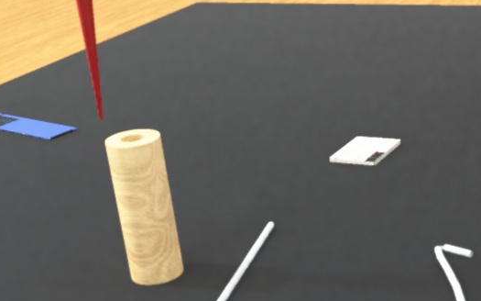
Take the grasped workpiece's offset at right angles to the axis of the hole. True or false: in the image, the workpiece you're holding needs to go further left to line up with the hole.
False
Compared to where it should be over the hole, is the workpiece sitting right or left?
left
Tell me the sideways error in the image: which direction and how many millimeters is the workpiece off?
Left, 9.7 mm
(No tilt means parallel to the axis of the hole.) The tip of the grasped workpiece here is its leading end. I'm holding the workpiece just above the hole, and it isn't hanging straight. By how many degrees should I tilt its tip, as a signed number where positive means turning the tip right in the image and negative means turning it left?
3°
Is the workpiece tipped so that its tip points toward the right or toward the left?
Its tip points toward the left.
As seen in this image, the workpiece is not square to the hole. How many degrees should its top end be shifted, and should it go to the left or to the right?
3 degrees, to the left
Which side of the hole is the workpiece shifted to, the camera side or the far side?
The far side, 7.3 mm.
